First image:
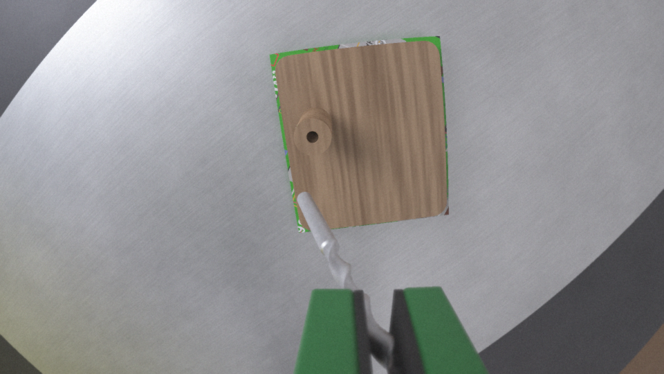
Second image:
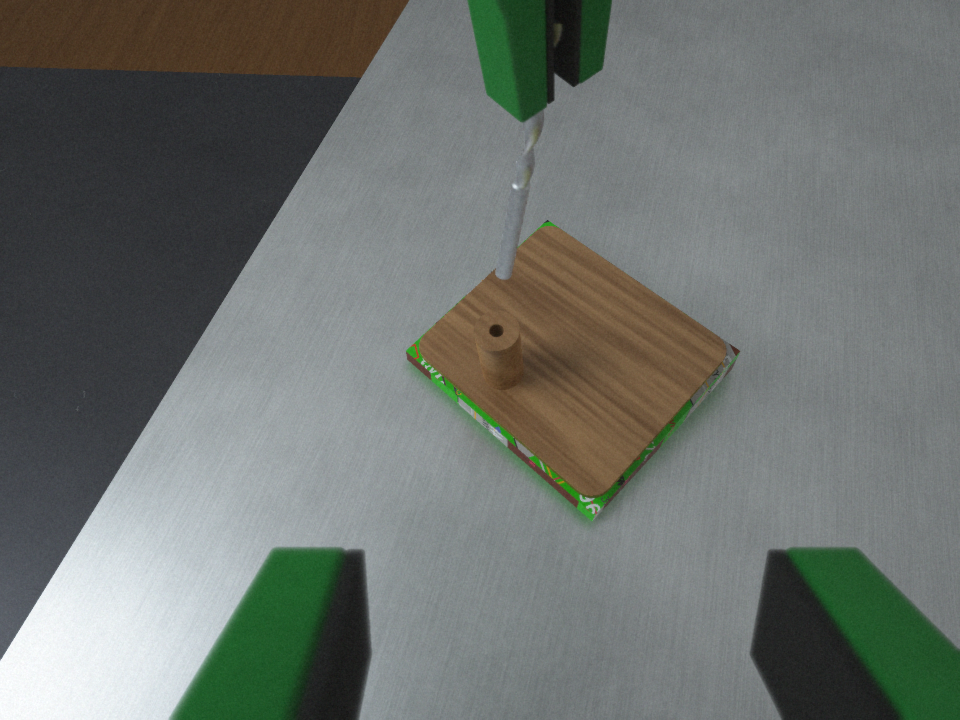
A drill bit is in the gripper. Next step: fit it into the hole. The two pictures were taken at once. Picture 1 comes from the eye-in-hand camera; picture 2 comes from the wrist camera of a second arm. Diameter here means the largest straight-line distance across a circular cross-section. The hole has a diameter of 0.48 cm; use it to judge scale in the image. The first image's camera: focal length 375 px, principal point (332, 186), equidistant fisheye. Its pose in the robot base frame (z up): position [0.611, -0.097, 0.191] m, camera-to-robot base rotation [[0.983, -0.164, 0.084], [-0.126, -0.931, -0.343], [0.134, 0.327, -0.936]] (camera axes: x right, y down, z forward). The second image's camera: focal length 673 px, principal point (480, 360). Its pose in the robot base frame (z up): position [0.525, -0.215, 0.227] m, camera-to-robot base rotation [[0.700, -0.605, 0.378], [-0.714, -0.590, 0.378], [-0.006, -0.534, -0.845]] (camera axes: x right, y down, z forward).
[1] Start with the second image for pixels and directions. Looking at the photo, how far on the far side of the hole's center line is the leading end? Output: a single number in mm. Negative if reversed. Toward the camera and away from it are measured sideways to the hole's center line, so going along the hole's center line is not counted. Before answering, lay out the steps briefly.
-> The second image: leading end at (503, 274), hole at (496, 330)
The first image: leading end at (304, 198), hole at (312, 137)
Let g be the gap along the axis, d the offset away from the second image's camera, and s the offset to the right in the second image
s ≈ 4.3 mm
In the second image it looks 14.6 mm out along the axis: 0.49 g + 0.87 d - 0.02 s = 14.6
In the first image it looks 18.3 mm out along the axis: 0.22 g - 0.92 d + 0.32 s = 18.3
Solving: g = 44.0 mm, d = -7.9 mm
So: -7.9
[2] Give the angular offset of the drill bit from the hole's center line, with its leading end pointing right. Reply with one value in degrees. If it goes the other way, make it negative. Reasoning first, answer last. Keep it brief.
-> Leading end at (503, 274)
30 mm back along its center line: (520, 187)
If it were straight, that would be at (494, 201)
The difference has a component of 28.6 px right
At about 4.32 px/mm, that's 28.6 / 4.32 = 6.6 mm
Its back end leans asin(6.6 / 30) = 13° that way, so its leading end points left
So: -13
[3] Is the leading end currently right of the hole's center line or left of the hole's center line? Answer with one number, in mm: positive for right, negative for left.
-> 4.3
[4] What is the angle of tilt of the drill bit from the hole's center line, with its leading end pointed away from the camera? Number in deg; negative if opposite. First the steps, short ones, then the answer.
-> Leading end at (503, 274)
30 mm back along its center line: (520, 187)
If it were straight, that would be at (494, 201)
The difference has a component of 13.3 px farther from the camera
At about 3.37 px/mm, that's 13.3 / 3.37 = 3.9 mm
Its back end leans asin(3.9 / 30) = 7° that way, so its leading end points closer to the camera
So: -7
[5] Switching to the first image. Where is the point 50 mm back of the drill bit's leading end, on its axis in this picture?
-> (356, 297)
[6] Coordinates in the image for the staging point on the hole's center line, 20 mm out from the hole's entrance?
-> (309, 149)
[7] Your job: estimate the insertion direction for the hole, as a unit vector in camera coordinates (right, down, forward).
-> [0.00, -0.35, 0.94]
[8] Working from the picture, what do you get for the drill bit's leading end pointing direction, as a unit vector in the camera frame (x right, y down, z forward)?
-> [-0.26, -0.34, 0.90]
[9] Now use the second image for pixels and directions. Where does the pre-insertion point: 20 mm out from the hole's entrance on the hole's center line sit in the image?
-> (491, 298)
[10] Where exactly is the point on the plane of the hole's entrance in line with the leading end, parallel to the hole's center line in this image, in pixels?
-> (512, 349)
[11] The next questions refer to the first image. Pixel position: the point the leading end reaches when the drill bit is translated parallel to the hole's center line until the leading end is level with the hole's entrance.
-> (311, 158)
